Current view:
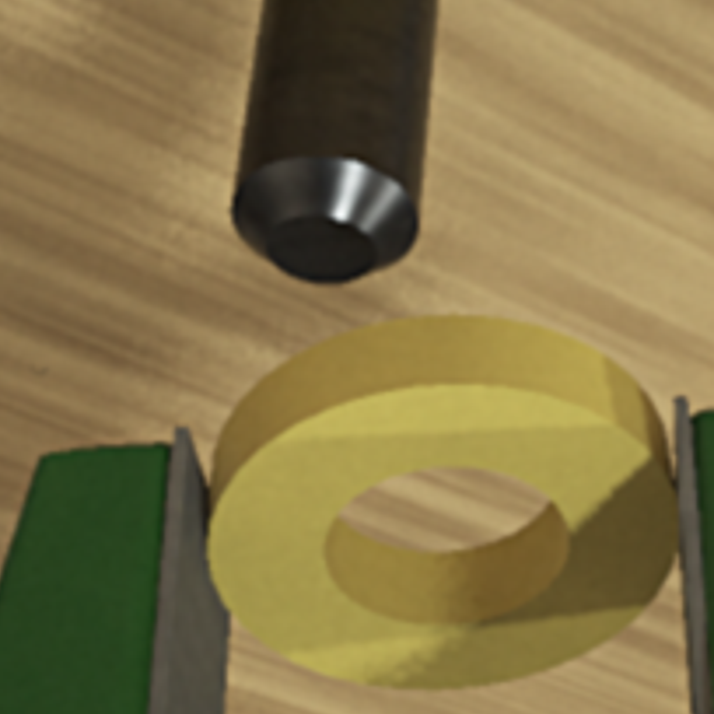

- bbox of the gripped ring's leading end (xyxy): [210, 309, 668, 616]
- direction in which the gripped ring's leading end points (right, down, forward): [-0.10, -0.72, 0.69]
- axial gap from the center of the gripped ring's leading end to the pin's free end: 10.4 mm
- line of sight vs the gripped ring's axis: 48°

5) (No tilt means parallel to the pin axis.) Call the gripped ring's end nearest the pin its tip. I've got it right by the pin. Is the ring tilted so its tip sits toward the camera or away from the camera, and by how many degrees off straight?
Tip away from the camera, 9°

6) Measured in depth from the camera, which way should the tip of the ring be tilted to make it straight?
Toward the camera
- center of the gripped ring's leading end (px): (442, 474)

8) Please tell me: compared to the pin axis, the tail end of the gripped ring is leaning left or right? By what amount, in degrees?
right, 6°

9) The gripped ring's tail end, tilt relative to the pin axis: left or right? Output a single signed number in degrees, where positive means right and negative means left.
+6
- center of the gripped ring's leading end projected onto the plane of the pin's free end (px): (454, 307)

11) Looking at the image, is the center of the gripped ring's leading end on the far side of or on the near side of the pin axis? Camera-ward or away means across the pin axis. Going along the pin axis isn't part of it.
far side

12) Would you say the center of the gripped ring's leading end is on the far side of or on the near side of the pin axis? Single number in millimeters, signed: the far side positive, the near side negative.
+3.6
